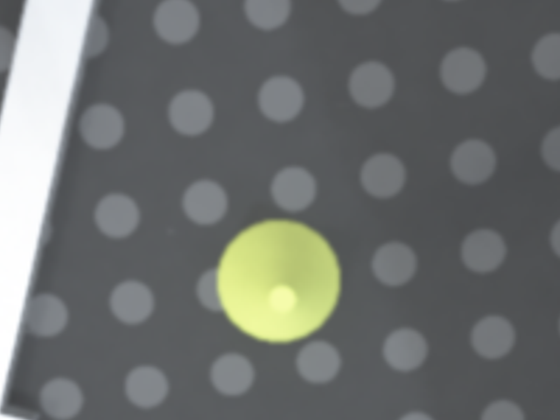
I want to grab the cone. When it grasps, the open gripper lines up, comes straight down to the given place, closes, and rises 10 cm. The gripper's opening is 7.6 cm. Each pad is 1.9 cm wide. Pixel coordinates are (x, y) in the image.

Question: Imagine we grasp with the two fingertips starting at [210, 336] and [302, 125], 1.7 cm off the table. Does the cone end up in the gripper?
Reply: No
